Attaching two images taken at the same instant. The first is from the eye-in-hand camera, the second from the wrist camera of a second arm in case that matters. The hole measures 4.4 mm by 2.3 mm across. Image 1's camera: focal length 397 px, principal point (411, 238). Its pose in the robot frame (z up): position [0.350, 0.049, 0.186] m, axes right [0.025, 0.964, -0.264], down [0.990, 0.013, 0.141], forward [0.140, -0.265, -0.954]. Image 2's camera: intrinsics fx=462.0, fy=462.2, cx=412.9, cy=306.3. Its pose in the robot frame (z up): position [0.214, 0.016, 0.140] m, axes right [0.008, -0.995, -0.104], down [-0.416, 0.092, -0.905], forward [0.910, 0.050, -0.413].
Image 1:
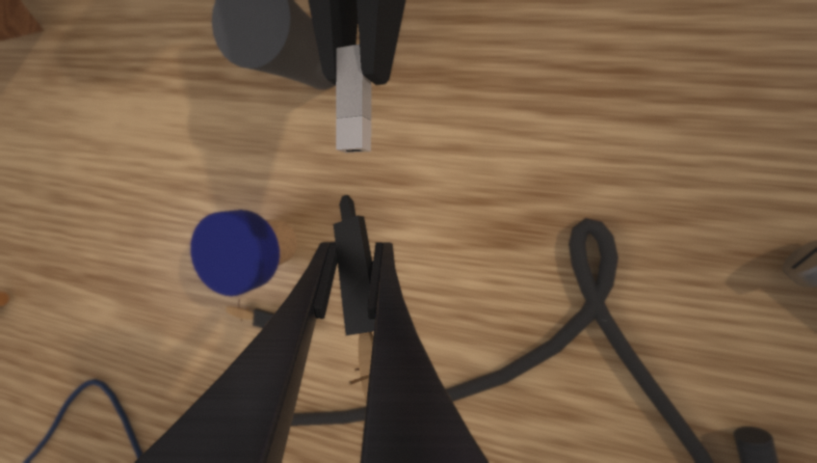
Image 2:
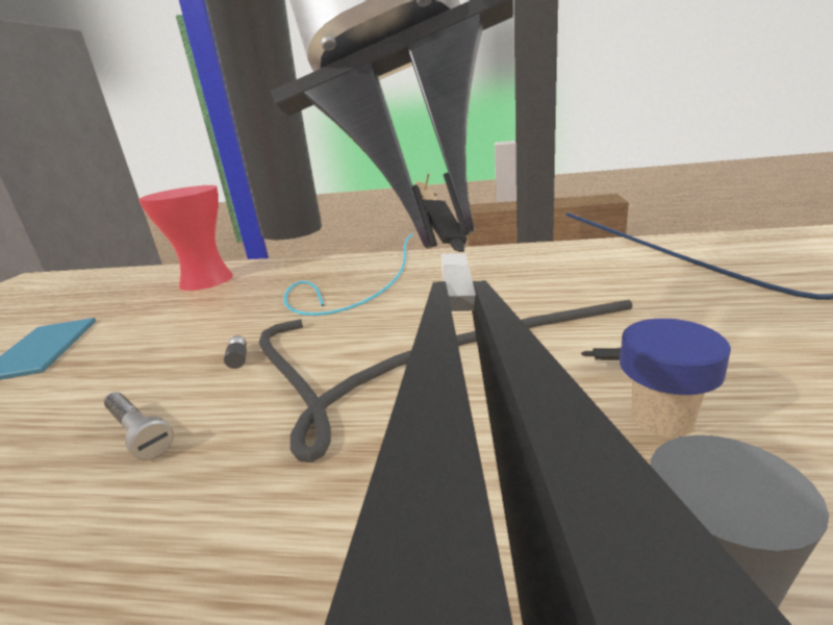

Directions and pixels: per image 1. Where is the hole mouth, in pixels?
(353, 150)

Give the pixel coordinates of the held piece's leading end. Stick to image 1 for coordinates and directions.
(344, 195)

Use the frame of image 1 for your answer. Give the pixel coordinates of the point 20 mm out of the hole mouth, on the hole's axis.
(353, 233)

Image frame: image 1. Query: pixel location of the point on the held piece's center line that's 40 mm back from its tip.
(369, 360)

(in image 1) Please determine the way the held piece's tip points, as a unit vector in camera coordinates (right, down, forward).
[-0.17, -0.97, 0.19]

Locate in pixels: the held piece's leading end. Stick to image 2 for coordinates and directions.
(461, 251)

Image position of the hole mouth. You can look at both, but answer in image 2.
(453, 261)

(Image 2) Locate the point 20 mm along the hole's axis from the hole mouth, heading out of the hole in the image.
(448, 234)

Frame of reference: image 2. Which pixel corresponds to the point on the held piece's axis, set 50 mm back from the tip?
(420, 184)

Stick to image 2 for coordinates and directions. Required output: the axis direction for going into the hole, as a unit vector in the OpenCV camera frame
[0.00, 0.52, -0.85]

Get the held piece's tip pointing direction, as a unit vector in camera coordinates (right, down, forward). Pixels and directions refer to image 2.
[0.25, 0.61, -0.75]

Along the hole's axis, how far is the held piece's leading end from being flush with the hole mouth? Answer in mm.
11 mm

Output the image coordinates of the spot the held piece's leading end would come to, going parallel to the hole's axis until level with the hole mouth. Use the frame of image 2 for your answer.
(465, 266)

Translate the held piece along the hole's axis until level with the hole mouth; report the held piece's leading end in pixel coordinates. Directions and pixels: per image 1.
(344, 152)

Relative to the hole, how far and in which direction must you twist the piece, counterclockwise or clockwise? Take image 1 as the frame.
Twist it 11° clockwise.

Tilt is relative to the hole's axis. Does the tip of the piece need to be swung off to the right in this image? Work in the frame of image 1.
Yes.

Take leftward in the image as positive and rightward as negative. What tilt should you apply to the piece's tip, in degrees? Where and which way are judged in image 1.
-8°

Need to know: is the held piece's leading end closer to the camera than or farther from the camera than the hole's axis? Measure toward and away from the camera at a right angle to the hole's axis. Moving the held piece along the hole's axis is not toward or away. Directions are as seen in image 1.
Farther

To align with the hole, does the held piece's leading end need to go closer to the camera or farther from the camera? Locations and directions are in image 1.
Closer

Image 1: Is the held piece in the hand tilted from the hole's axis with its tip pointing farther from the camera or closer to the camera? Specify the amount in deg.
Farther, 14 deg

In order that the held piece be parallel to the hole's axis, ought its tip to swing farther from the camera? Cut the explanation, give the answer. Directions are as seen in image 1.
No

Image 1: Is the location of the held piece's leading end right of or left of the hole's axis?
Left

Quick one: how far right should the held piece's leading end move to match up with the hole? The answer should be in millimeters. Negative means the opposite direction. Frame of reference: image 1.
+2
